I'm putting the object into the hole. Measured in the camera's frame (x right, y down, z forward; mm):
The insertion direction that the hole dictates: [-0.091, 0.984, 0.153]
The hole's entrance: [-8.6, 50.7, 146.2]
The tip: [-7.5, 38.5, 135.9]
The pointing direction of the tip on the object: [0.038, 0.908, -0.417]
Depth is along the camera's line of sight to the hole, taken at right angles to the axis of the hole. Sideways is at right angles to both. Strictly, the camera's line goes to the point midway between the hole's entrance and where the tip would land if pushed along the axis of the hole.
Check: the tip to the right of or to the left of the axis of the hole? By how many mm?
0 mm

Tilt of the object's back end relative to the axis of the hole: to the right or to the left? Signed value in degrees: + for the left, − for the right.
6

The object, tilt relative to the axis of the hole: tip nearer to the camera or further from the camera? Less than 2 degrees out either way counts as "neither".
nearer

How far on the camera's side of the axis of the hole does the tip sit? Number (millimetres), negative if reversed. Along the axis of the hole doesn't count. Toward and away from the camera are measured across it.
8
